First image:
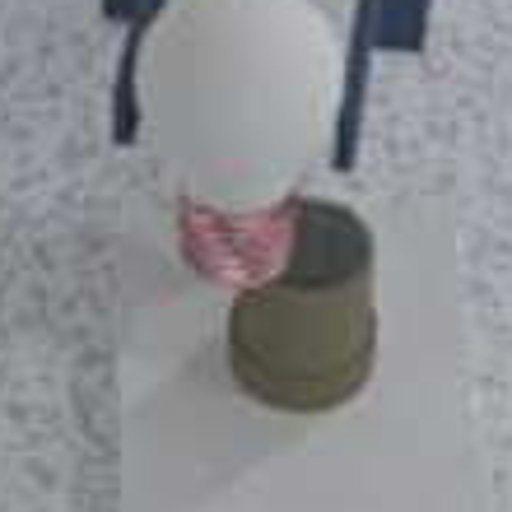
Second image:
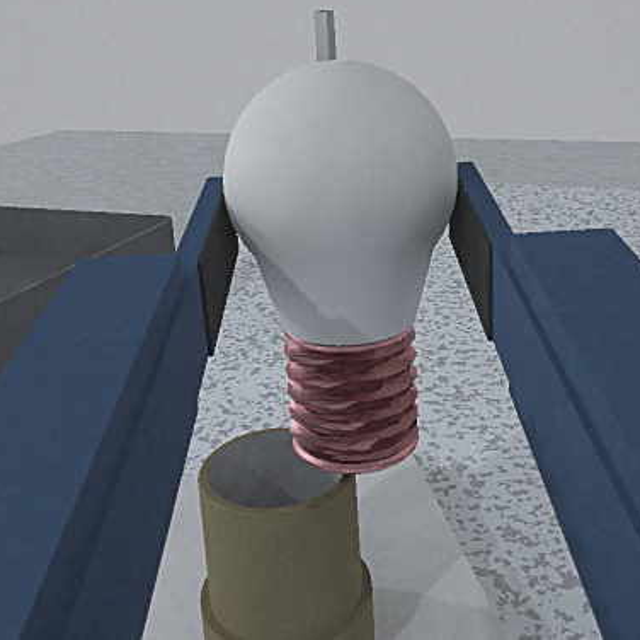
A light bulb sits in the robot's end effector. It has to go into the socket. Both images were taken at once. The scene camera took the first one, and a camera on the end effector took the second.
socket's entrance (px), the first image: [307, 245]
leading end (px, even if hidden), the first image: [235, 246]
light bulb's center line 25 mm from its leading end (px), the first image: [237, 171]
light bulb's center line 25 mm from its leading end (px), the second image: [348, 323]
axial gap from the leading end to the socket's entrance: 0.0018 m

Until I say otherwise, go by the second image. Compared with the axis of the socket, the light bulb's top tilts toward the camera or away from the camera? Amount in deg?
away, 1.3°
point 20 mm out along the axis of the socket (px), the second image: [268, 371]
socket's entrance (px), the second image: [276, 466]

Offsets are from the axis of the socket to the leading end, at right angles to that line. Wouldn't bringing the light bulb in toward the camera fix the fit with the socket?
Yes

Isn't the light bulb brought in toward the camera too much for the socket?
No
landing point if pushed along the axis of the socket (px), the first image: [235, 251]
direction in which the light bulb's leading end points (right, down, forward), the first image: [-0.02, 0.65, 0.76]

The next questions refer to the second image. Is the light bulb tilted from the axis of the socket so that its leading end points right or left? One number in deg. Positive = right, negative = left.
-0.1
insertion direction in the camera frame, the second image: [0.06, 0.97, 0.22]
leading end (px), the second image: [355, 442]
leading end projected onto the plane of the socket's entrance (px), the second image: [356, 450]
